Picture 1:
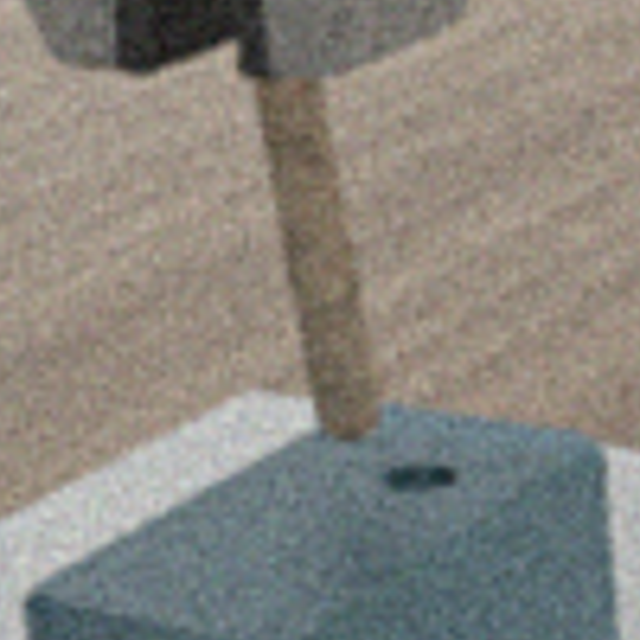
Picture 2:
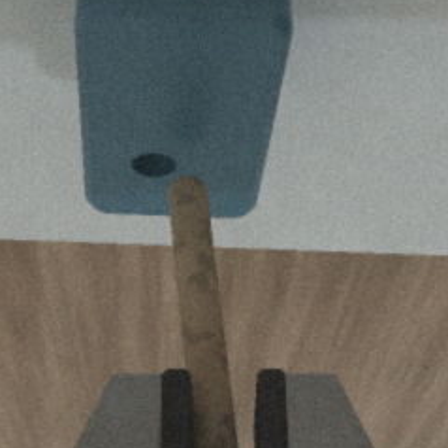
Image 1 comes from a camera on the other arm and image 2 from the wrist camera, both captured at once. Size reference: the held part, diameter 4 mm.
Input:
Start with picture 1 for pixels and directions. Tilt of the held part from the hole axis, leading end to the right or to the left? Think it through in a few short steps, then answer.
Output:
Leading end at (354, 440)
20 mm back along its center line: (292, 111)
If it were straight, that would be at (326, 110)
The difference has a component of 34.1 px to the left
At about 17.15 px/mm, that's 34.1 / 17.15 = 2.0 mm
Its tail end leans asin(2.0 / 20) = 6° that way, so its leading end points to the right
So: right
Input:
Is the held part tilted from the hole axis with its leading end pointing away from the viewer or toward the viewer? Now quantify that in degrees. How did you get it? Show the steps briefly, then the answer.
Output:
If it were straight, the held part would be seen about 71° from end-on
It's seen about 74° from end-on
Its tail end leans 74 - 71 = 3° away from the viewer, so its leading end points toward the viewer
So: toward, 3°
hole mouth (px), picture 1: (418, 477)
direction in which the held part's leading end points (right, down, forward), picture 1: [0.19, 0.98, 0.08]
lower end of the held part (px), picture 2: (185, 178)
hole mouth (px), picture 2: (153, 165)
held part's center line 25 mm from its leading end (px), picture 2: (211, 411)
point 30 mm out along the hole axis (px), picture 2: (144, 446)
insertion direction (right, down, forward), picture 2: [0.00, -0.89, 0.45]
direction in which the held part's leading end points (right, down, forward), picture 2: [-0.11, -0.88, 0.46]
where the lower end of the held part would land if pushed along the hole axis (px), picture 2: (186, 159)
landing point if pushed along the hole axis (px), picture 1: (357, 478)
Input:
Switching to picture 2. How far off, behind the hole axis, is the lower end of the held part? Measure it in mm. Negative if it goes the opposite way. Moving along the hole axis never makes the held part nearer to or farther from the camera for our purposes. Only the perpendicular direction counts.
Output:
-1.5
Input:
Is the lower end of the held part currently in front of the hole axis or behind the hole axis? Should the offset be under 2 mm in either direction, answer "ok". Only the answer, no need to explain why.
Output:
ok
